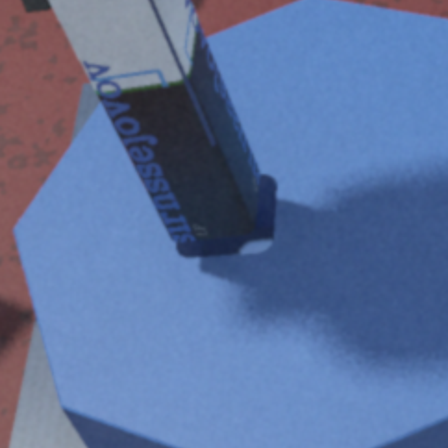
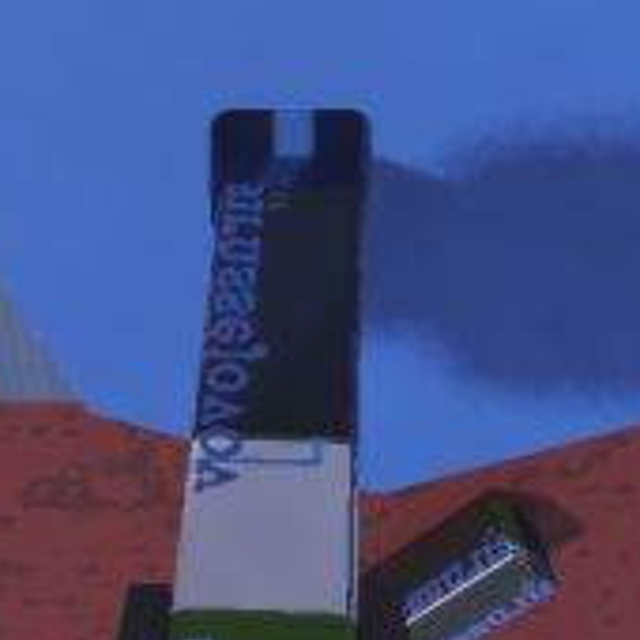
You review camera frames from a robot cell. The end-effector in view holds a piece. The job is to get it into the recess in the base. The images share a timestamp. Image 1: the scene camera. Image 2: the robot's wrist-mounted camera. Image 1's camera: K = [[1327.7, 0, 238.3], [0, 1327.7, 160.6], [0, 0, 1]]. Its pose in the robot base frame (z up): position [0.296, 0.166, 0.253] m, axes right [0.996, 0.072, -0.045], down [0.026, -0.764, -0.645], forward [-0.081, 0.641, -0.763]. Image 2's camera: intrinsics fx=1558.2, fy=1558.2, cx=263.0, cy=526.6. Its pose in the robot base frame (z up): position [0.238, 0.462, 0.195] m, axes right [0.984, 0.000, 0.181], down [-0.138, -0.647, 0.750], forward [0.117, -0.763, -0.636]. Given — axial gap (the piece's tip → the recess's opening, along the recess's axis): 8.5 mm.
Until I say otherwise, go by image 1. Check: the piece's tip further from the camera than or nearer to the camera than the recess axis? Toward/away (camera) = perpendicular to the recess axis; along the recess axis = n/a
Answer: nearer
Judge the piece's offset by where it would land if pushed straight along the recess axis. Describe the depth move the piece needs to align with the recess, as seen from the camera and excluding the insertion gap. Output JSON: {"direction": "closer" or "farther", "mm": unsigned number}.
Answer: {"direction": "farther", "mm": 3.6}
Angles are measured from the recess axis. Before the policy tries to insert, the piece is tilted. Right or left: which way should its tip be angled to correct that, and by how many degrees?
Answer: Left, 2.4 degrees
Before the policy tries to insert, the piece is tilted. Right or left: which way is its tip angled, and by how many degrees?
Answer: Right, 2.4 degrees
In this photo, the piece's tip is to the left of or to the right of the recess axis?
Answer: left
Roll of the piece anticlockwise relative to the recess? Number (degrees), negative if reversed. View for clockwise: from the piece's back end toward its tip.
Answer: 0.0
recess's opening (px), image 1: (227, 215)
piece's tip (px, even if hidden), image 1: (216, 205)
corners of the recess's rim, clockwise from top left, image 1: (184, 181), (278, 172), (273, 251), (174, 259)
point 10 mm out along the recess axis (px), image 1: (215, 185)
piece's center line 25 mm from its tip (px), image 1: (178, 123)
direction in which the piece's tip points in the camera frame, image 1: [0.27, 0.65, 0.71]
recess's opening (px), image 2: (289, 176)
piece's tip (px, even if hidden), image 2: (290, 242)
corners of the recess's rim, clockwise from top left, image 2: (207, 108), (374, 108), (366, 240), (211, 240)
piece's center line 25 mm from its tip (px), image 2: (281, 375)
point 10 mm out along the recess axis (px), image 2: (290, 225)
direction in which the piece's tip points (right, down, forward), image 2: [0.05, -0.75, 0.66]
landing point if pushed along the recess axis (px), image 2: (289, 200)
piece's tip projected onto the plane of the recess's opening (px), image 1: (225, 230)
